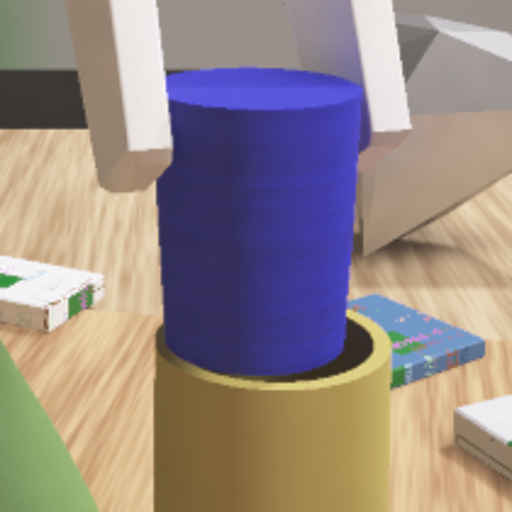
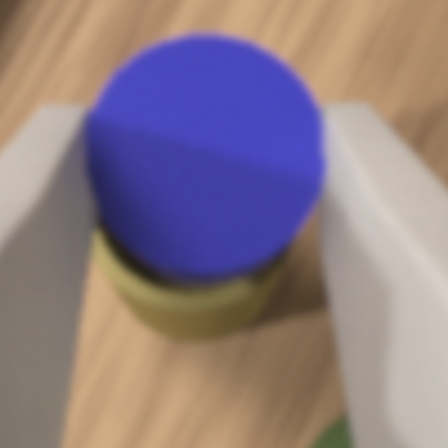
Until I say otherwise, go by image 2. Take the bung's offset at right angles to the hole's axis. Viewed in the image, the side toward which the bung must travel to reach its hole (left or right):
Left
